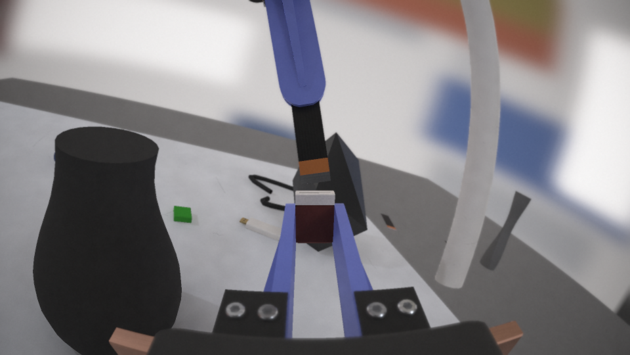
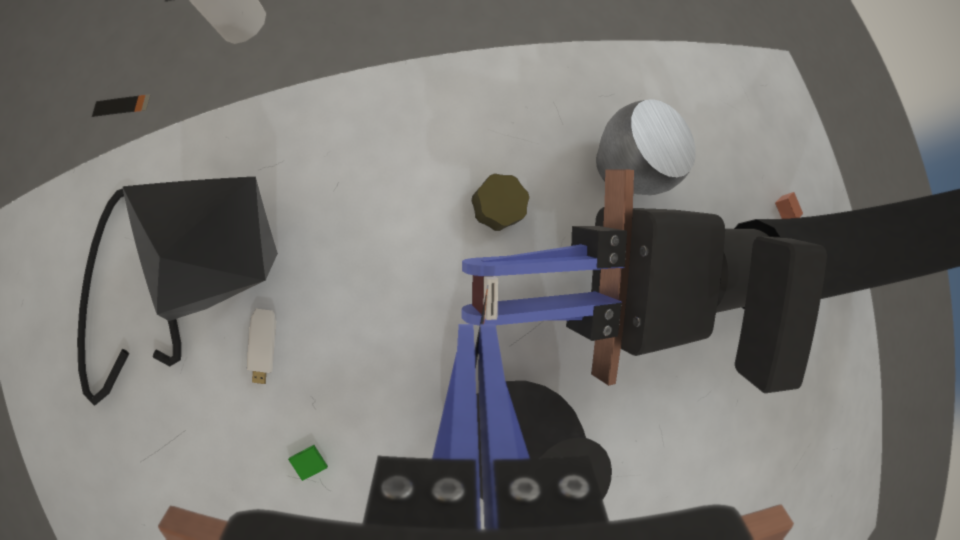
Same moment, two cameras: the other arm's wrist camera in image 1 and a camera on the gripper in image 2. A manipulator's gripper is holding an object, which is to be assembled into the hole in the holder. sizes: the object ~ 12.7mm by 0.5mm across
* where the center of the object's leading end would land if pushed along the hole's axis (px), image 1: (316, 189)
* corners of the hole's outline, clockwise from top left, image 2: (491, 283), (494, 283), (493, 315), (491, 316)
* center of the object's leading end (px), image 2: (486, 300)
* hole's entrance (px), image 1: (314, 192)
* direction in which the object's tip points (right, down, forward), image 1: [0.13, 0.99, -0.07]
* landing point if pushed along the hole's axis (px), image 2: (484, 298)

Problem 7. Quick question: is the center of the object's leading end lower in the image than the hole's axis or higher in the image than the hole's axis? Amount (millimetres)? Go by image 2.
0.6 mm higher

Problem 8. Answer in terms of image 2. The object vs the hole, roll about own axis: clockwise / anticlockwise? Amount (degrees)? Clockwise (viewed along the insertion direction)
3.3 degrees clockwise
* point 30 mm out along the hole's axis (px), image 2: (520, 323)
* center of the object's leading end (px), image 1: (316, 182)

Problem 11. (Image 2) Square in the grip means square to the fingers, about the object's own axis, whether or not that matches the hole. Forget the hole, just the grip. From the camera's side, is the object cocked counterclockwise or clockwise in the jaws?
clockwise

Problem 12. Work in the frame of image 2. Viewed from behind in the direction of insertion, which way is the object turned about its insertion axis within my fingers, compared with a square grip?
Clockwise
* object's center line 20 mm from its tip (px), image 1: (310, 137)
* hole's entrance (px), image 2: (492, 299)
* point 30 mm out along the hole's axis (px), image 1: (315, 119)

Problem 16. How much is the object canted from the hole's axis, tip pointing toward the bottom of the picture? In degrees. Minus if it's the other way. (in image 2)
-7.3

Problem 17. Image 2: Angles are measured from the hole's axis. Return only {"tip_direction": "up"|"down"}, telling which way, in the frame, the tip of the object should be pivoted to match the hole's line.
{"tip_direction": "down"}

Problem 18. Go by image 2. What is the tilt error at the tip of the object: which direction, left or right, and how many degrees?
Right, 20.6°

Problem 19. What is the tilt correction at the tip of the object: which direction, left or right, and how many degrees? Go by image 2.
Left, 20.6°

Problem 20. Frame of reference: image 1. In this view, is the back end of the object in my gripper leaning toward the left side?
Yes

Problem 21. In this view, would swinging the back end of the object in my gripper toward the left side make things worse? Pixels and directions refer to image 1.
Yes

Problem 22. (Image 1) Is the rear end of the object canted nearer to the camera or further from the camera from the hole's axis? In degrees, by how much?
20.4 degrees further

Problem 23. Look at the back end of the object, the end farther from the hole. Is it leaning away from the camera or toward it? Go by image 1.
Away
